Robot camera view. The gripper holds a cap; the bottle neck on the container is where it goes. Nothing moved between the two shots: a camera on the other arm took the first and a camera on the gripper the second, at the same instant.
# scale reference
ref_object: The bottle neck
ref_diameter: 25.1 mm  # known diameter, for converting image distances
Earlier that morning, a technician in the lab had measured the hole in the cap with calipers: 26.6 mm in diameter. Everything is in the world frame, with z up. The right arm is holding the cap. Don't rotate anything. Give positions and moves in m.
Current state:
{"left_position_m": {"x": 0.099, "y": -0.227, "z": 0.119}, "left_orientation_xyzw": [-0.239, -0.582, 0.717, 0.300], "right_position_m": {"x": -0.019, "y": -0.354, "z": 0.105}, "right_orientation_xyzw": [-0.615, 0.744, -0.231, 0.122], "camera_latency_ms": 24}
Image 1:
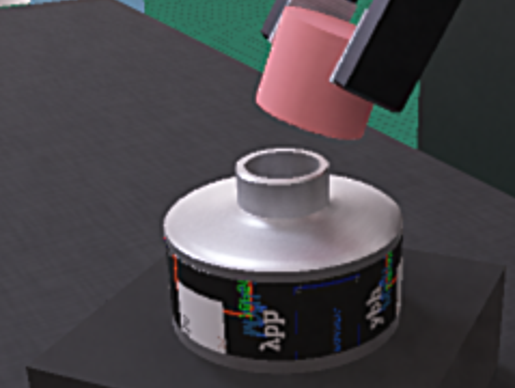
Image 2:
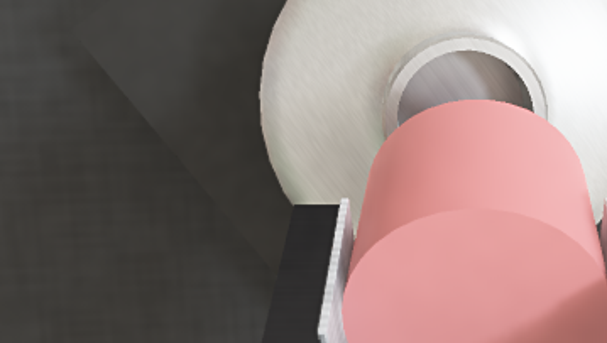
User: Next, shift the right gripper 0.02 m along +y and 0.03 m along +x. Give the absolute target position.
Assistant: {"x": 0.011, "y": -0.334, "z": 0.105}

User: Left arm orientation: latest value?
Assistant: [-0.239, -0.582, 0.717, 0.300]
